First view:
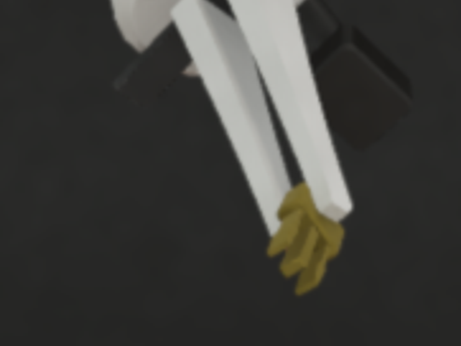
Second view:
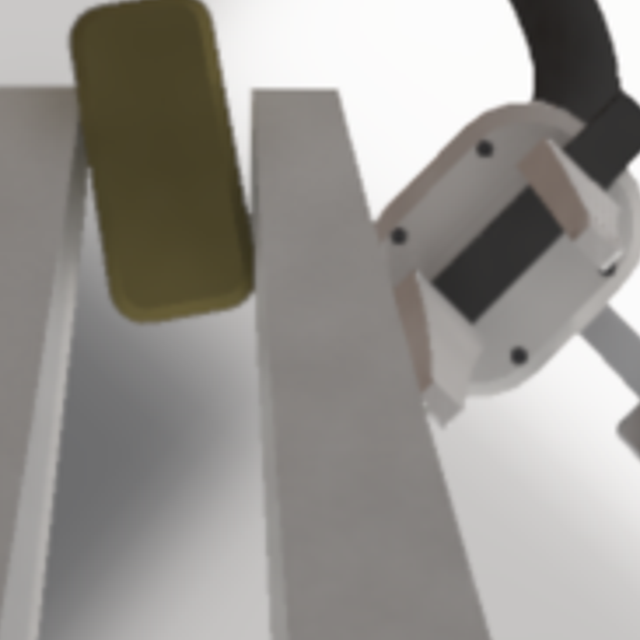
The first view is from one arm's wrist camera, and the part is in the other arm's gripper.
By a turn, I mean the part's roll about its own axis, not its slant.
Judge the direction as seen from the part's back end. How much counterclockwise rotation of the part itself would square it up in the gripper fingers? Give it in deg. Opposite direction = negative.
-10.3
